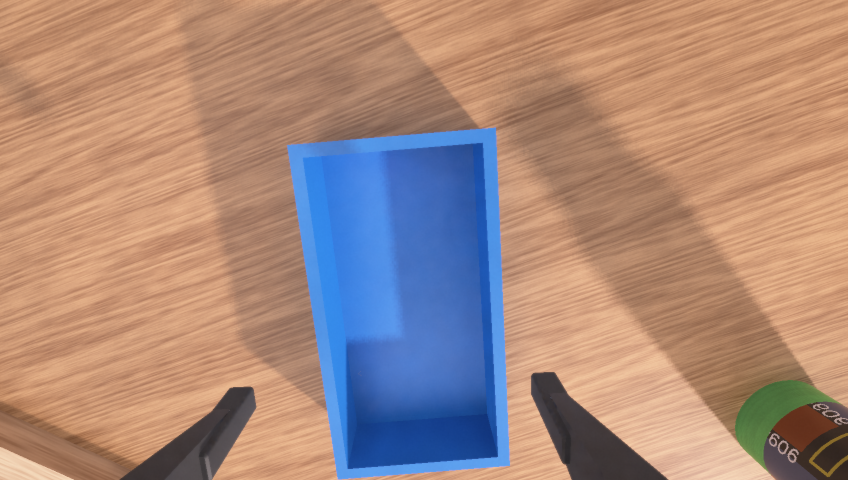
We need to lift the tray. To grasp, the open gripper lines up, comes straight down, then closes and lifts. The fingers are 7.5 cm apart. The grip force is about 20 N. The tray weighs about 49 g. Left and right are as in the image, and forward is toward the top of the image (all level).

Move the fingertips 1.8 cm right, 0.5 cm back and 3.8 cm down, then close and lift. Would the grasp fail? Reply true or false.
true
